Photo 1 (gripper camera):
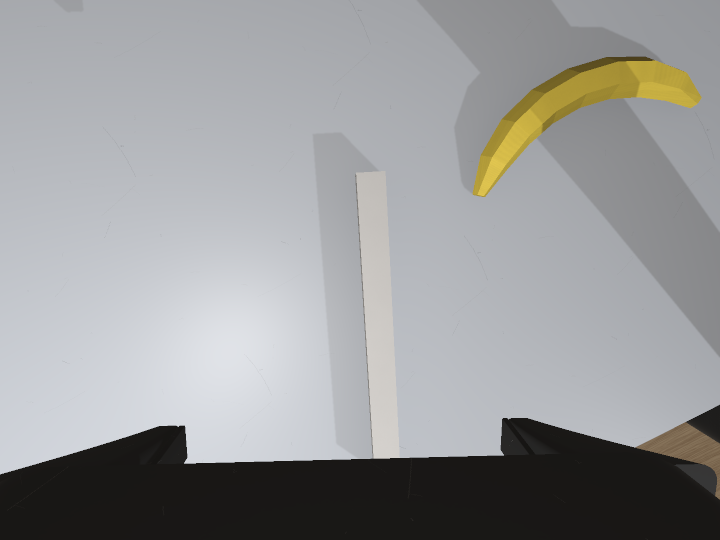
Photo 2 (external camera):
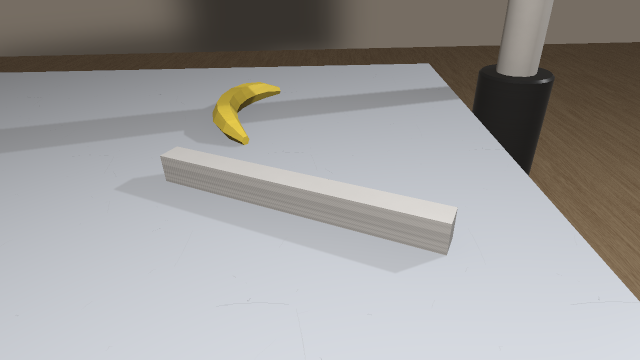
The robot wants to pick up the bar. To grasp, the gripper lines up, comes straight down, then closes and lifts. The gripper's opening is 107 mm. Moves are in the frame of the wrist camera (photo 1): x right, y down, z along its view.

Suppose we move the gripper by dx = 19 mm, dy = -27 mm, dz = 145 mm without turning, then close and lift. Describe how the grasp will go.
It's held firmly, and lifts cleanly.

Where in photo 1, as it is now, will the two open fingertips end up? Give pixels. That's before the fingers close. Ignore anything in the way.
[303, 314] and [455, 312]

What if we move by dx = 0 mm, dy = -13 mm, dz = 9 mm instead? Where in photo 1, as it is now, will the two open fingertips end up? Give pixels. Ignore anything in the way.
[198, 393] and [491, 388]

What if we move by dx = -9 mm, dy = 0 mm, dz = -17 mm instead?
[130, 465] and [488, 455]

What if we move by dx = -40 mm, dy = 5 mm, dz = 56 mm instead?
[154, 401] and [378, 396]

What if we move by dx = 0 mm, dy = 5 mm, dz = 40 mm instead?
[226, 413] and [469, 408]

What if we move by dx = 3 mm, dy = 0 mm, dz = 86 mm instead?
[259, 374] and [451, 370]

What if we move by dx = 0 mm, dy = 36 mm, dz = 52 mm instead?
[235, 470] and [462, 464]

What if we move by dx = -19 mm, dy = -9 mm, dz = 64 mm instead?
[205, 366] and [419, 363]
